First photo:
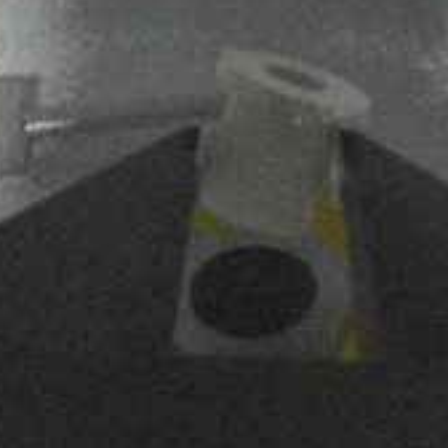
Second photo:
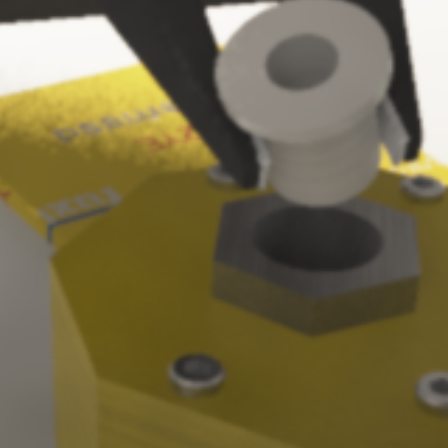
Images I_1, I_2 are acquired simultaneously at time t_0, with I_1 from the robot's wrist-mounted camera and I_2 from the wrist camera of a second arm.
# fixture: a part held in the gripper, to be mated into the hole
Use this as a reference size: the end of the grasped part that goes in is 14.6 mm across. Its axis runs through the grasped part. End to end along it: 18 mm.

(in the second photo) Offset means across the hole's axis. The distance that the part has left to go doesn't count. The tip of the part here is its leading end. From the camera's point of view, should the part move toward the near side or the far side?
Toward the far side.
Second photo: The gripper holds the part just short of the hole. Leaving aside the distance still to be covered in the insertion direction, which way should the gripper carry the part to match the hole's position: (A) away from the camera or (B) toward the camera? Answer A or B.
A
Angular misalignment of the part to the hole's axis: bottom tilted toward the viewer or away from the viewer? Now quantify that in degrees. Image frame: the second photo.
26.9° away
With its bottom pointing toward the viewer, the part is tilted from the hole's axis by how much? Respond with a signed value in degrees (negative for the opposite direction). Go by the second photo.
-26.9
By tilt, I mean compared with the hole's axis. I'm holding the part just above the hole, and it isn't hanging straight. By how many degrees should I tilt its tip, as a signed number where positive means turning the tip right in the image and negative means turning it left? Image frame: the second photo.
-10.4°
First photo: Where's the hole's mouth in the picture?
(252, 290)
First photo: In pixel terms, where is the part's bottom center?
(253, 209)
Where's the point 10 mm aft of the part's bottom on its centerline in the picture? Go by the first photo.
(276, 136)
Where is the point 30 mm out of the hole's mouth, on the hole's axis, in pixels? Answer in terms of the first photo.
(240, 100)
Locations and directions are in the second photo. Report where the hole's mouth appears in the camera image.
(317, 237)
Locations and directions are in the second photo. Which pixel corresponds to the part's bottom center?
(322, 157)
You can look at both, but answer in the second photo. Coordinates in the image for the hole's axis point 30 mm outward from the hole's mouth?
(335, 16)
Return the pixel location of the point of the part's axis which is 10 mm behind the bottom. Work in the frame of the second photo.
(311, 105)
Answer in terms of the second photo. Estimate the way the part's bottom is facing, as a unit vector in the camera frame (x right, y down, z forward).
[0.21, 0.56, 0.80]
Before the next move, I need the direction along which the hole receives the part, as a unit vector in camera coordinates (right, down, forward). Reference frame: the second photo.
[-0.03, 0.87, 0.50]
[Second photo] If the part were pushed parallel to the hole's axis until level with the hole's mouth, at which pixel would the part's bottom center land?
(315, 242)
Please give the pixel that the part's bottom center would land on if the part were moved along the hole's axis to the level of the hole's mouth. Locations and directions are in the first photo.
(257, 282)
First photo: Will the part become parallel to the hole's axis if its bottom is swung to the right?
Yes
